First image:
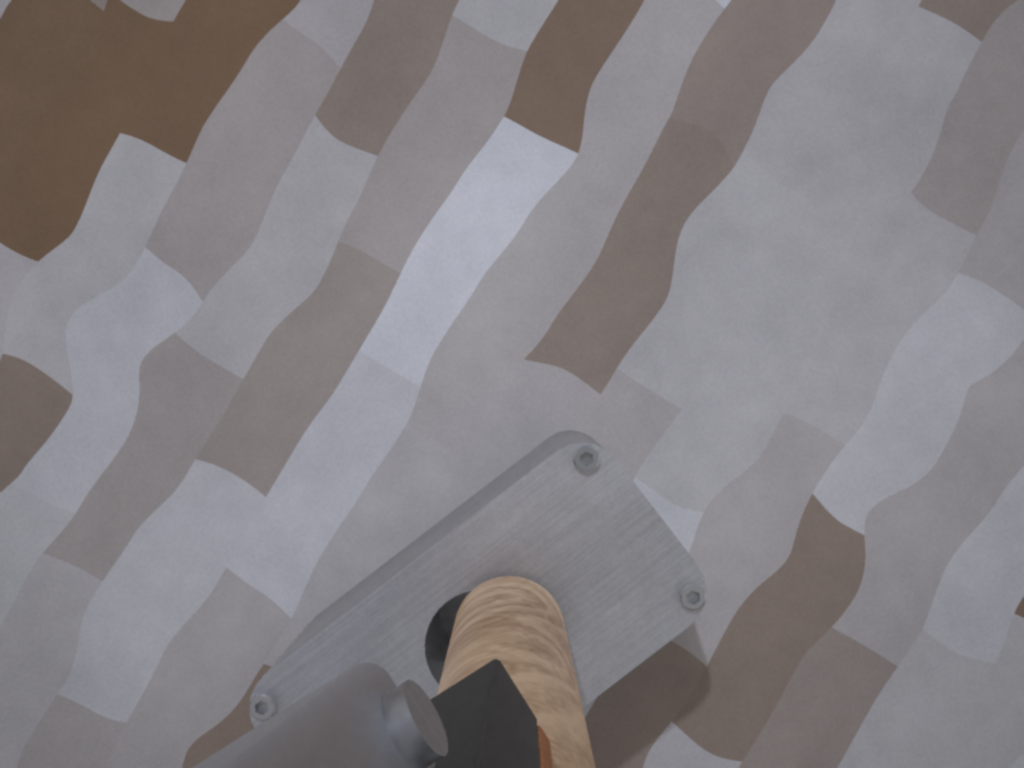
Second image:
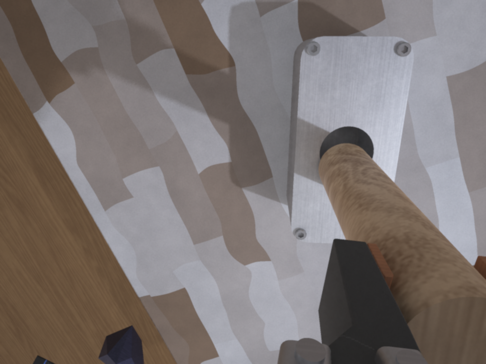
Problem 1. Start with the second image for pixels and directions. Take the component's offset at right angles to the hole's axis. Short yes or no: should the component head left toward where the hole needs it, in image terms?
No

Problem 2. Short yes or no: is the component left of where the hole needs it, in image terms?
Yes

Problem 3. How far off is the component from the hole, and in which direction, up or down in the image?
7.7 mm down

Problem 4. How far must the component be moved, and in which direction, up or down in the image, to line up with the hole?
7.7 mm up

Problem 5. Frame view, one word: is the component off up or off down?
down
